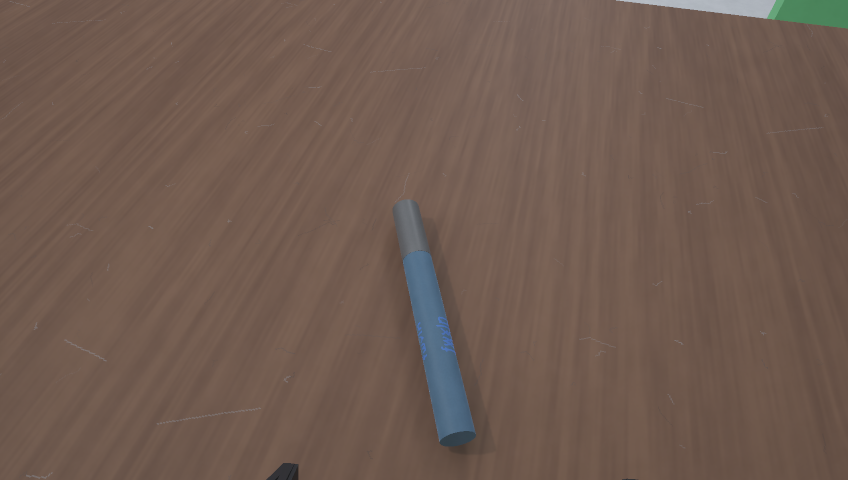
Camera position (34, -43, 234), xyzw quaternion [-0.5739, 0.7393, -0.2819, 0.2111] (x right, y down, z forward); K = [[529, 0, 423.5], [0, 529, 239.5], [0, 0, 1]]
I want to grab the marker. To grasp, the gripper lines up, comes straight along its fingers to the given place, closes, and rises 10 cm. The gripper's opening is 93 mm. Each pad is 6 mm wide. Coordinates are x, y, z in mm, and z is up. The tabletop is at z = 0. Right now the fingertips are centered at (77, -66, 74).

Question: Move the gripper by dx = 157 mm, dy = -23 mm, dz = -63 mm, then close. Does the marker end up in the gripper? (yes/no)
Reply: yes

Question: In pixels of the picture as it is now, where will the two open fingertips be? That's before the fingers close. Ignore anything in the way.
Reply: (328, 223) and (490, 229)

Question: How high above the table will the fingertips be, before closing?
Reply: 11 mm

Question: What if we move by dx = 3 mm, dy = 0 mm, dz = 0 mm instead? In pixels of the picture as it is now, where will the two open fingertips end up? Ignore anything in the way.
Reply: (298, 463) and (616, 478)
